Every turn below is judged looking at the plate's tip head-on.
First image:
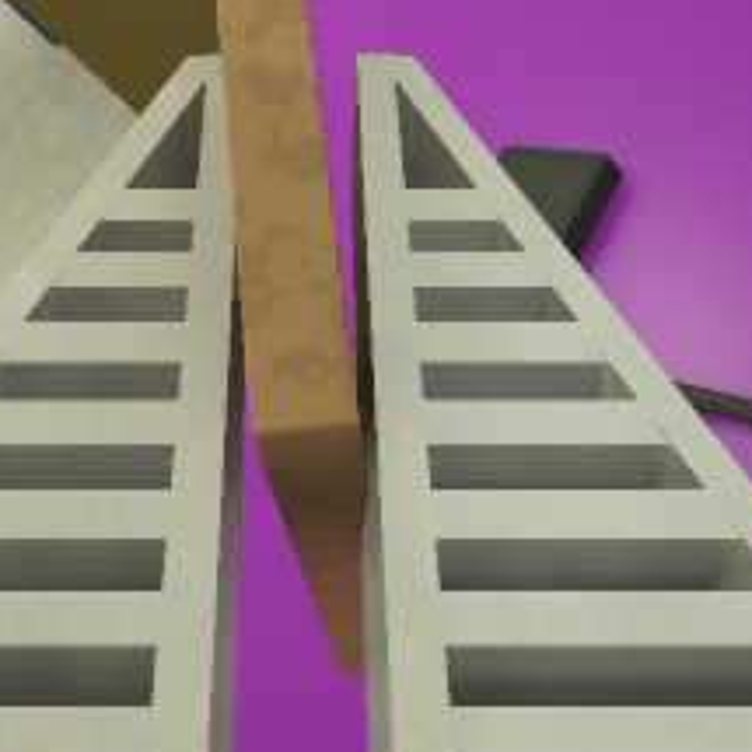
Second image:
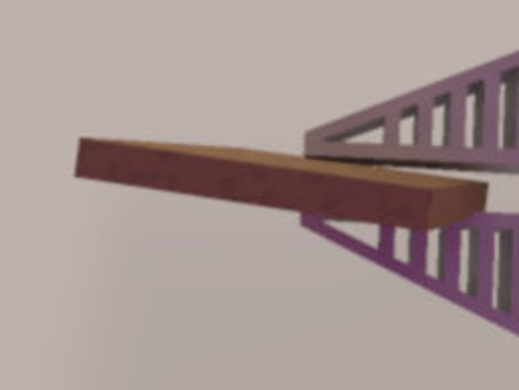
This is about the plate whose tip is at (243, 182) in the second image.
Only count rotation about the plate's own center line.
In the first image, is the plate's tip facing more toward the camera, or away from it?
Away
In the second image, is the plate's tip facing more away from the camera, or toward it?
Toward
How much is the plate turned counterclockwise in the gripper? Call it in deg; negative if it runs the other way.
-6
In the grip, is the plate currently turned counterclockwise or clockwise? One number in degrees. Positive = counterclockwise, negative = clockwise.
-6
